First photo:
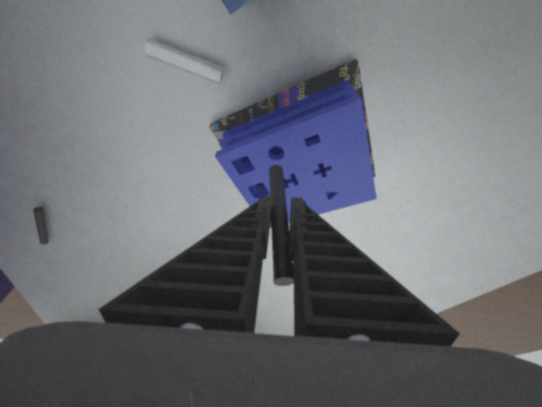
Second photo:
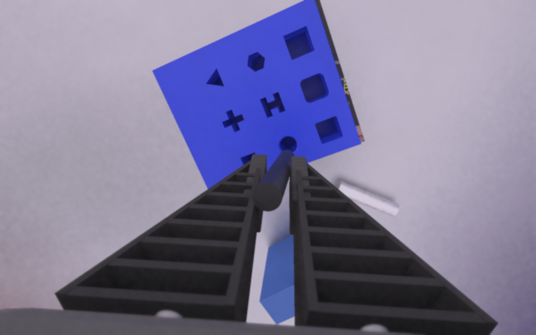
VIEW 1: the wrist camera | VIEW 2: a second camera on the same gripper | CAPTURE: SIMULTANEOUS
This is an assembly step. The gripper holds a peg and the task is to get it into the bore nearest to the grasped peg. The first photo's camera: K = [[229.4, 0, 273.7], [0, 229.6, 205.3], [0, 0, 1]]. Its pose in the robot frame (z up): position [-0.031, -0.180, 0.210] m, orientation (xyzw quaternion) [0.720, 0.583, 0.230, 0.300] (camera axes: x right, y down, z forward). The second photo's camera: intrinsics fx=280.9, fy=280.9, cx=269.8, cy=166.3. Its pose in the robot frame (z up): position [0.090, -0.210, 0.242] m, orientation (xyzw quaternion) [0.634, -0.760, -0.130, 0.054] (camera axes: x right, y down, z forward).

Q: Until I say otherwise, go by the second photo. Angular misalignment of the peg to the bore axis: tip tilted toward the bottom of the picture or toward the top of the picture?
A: down

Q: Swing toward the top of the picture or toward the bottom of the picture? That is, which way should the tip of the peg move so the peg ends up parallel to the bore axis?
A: up

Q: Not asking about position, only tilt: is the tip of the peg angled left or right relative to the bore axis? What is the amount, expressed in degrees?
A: right, 3 deg

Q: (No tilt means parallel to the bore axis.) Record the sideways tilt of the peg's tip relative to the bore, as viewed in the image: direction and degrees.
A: Right, 3°

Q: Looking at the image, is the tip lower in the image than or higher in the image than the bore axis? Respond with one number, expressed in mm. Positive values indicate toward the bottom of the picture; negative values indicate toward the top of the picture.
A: +2

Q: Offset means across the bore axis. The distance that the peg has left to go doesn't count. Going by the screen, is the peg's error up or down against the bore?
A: The error is down on the screen.

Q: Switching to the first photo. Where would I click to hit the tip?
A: (276, 170)

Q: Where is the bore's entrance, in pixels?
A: (276, 153)

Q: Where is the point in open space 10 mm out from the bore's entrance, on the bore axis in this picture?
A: (276, 161)

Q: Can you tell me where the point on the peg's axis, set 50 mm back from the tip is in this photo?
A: (280, 234)

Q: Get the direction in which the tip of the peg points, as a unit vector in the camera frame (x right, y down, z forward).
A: [-0.04, -0.75, 0.66]

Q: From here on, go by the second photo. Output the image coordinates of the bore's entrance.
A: (288, 145)

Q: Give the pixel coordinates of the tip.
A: (286, 158)

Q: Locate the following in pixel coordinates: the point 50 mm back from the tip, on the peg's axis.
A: (276, 178)

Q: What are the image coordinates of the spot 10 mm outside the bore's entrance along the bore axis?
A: (287, 148)

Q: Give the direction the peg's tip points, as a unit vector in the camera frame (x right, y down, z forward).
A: [0.14, -0.19, 0.97]

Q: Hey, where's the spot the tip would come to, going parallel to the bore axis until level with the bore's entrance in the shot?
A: (287, 149)

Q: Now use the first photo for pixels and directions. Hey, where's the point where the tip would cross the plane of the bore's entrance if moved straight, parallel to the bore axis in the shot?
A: (276, 150)
